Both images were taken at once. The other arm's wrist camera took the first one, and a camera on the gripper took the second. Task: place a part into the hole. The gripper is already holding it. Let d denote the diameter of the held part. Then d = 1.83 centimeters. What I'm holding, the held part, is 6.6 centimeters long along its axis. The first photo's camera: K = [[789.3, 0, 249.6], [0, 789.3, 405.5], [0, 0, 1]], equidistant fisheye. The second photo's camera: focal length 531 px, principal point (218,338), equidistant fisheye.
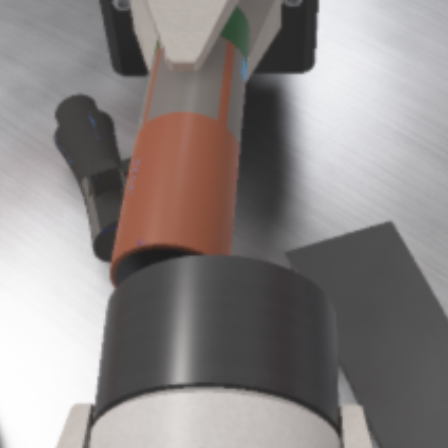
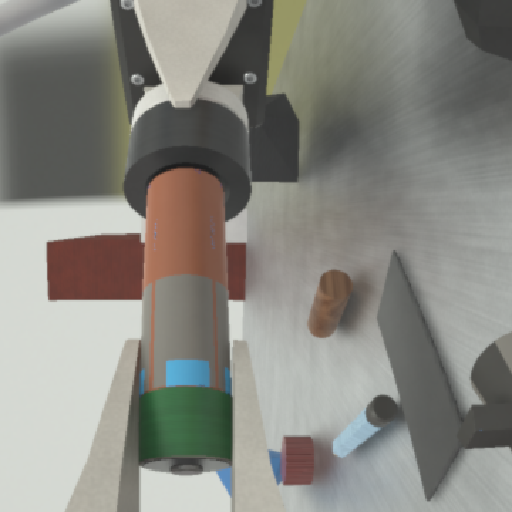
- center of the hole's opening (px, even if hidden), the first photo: (220,323)
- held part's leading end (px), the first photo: (168,282)
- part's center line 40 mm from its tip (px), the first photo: (193,108)
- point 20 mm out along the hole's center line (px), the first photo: (225,216)
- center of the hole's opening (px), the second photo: (187,191)
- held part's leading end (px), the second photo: (185,192)
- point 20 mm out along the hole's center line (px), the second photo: (184,254)
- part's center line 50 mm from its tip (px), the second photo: (185,391)
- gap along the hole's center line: 0.7 cm
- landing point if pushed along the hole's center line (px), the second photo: (186,170)
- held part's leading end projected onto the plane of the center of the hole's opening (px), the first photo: (164,323)

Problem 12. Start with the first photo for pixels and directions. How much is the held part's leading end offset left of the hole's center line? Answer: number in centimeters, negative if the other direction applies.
0.8

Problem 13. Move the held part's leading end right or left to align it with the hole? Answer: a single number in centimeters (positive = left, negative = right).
-0.8

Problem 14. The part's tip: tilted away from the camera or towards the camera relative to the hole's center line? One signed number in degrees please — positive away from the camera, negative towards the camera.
-1

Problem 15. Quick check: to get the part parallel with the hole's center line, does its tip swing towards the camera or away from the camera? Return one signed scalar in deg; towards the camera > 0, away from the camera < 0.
-1

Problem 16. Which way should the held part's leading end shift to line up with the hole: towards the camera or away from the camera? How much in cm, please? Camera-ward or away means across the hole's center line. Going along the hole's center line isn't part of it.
towards, 0.1 cm

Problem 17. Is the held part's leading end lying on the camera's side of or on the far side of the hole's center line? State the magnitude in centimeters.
far side, 0.1 cm

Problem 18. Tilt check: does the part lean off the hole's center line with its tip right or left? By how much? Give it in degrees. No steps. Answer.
left, 2 deg

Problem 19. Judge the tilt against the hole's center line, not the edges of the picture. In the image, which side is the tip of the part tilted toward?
Left
